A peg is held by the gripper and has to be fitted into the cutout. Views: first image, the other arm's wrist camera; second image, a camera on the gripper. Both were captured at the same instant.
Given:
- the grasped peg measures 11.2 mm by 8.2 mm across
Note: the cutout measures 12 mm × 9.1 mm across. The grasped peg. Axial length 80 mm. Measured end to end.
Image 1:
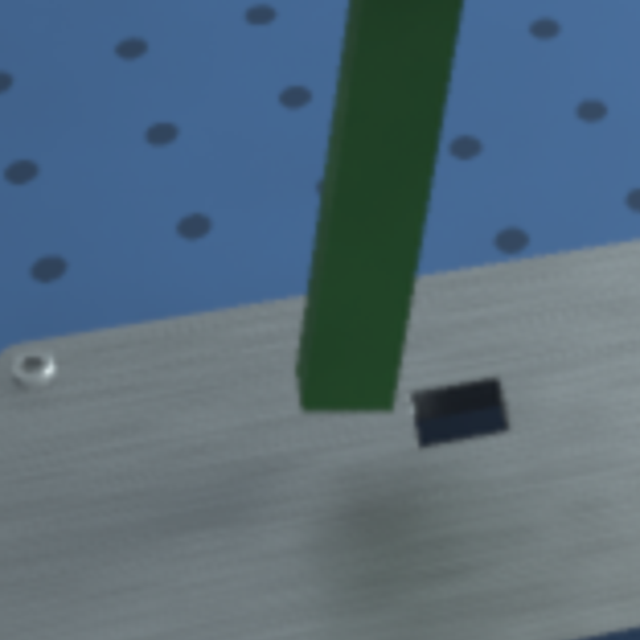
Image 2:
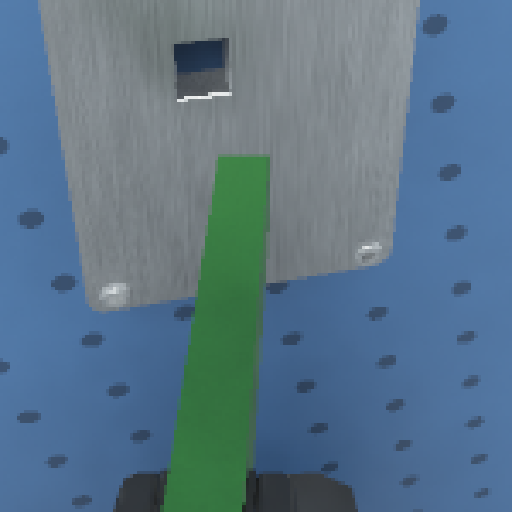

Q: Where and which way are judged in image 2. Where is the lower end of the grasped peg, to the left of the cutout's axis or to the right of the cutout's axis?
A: right

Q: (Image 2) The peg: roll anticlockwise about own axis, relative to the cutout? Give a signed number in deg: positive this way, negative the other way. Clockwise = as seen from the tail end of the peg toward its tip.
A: 0

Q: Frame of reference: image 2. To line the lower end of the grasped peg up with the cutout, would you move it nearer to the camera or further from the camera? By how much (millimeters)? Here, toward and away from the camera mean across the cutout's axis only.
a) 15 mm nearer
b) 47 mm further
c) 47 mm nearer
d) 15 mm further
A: a

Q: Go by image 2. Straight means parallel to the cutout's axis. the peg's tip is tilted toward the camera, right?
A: no

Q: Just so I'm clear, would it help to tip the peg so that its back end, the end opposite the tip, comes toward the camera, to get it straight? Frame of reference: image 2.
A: No

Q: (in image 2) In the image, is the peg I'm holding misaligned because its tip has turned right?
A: Yes

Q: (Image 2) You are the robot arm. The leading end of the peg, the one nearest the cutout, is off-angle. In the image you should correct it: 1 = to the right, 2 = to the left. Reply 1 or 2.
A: 2

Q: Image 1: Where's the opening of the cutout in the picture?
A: (459, 411)

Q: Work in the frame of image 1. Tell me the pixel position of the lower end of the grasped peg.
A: (343, 395)

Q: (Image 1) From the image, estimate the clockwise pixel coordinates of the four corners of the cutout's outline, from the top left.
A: (409, 392), (498, 376), (509, 429), (418, 447)

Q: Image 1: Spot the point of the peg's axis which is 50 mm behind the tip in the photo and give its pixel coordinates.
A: (399, 43)

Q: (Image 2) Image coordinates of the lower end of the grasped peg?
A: (244, 183)

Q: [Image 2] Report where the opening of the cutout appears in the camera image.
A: (202, 69)

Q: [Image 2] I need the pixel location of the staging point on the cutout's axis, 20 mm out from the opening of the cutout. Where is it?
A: (222, 154)

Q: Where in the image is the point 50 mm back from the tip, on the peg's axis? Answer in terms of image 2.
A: (220, 405)

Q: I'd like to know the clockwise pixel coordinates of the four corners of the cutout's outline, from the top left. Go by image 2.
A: (173, 45), (229, 38), (230, 92), (177, 100)

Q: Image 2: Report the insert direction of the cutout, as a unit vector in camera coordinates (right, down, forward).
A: [-0.23, -0.60, 0.77]

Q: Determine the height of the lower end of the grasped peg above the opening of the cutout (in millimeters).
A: 13 mm

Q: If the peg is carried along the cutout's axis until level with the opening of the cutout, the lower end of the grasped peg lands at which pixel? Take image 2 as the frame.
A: (231, 127)

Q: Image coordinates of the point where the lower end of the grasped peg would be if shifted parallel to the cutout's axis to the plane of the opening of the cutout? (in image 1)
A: (354, 458)

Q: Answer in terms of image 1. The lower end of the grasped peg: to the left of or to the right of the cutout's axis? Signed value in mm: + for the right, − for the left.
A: -14

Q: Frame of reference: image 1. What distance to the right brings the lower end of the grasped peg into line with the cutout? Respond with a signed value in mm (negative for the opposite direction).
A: 14
